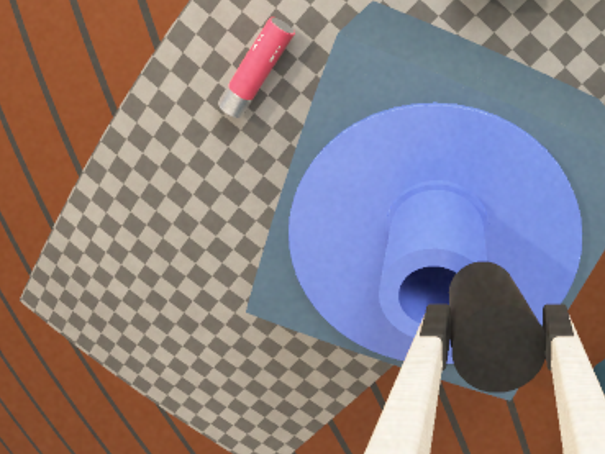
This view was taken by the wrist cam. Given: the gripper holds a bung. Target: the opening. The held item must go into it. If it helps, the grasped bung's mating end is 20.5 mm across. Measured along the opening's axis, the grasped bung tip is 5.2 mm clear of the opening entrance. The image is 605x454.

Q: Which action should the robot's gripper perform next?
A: Swing the bung's back end 3 degrees to the left and 14 degrees away from the viewer, pivoting on its tip. Move the bung 13.8 mm to the left and 4.5 mm away from the viewer. Then guide it straight in.

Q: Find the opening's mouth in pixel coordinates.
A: (434, 297)

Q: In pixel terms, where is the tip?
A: (482, 293)

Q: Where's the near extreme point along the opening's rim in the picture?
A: (433, 266)

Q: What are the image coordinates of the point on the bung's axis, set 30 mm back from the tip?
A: (494, 333)

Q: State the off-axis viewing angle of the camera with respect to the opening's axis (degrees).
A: 34 degrees

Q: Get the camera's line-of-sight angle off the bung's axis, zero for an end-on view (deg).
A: 20 degrees

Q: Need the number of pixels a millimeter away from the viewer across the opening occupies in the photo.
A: 2.8

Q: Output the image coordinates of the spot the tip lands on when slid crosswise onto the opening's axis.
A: (434, 307)

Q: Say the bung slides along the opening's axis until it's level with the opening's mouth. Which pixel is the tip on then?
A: (481, 283)
